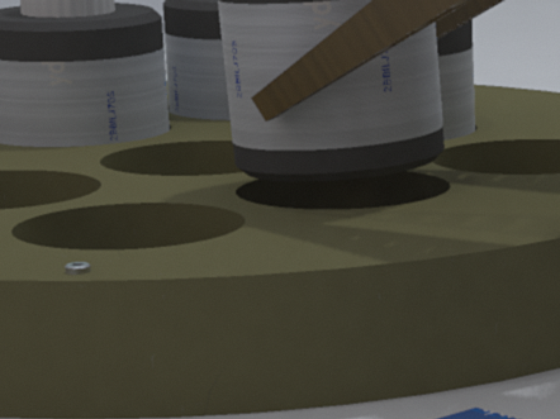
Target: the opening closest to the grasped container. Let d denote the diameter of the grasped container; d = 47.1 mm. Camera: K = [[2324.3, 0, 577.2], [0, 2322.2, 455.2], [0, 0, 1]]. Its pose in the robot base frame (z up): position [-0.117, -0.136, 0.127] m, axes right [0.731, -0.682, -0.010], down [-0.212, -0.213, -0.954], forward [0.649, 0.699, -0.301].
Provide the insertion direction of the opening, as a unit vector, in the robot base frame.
[0.00, 0.00, -1.00]
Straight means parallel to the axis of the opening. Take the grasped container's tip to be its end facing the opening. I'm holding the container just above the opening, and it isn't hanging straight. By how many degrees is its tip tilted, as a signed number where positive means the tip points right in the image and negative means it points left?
3°
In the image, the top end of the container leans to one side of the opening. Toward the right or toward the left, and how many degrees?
Toward the left, 3°
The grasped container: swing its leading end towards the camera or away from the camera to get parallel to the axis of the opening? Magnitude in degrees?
1° away
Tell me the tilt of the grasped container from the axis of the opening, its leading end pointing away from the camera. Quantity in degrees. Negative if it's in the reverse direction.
-1
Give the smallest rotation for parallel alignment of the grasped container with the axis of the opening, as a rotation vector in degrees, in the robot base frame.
[3, 2, 0]
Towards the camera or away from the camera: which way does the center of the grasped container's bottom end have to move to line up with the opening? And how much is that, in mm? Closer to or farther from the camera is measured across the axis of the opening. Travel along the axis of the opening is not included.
0.3 mm towards
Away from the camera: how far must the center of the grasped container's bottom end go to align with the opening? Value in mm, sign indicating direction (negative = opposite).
-0.3
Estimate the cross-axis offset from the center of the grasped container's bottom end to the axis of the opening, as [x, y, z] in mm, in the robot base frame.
[0.1, -0.5, 0.0]
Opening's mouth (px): [343, 188]
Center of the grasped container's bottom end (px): [340, 164]
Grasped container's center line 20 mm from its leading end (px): [332, 75]
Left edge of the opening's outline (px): [235, 191]
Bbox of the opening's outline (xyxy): [235, 168, 450, 209]
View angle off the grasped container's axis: 81°
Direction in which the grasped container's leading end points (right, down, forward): [0.06, 0.96, 0.29]
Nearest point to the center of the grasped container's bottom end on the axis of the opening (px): [342, 164]
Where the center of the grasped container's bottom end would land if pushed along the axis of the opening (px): [341, 188]
